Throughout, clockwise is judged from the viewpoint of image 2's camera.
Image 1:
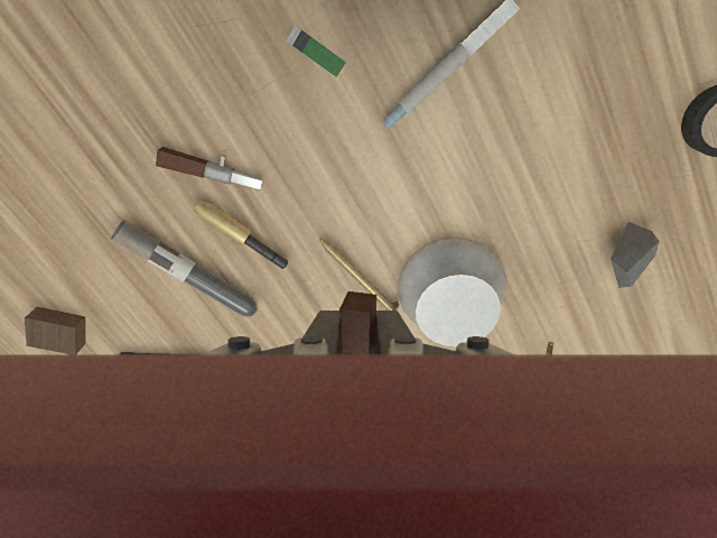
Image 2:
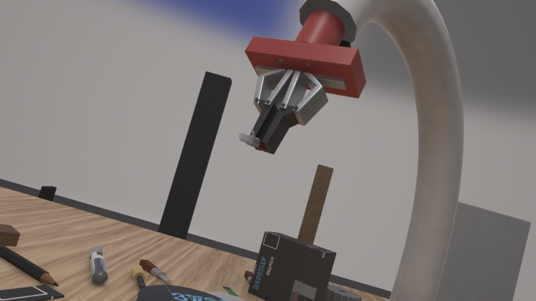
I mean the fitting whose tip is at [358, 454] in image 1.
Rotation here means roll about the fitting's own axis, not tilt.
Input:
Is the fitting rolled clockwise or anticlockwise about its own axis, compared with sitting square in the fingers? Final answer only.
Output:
anticlockwise
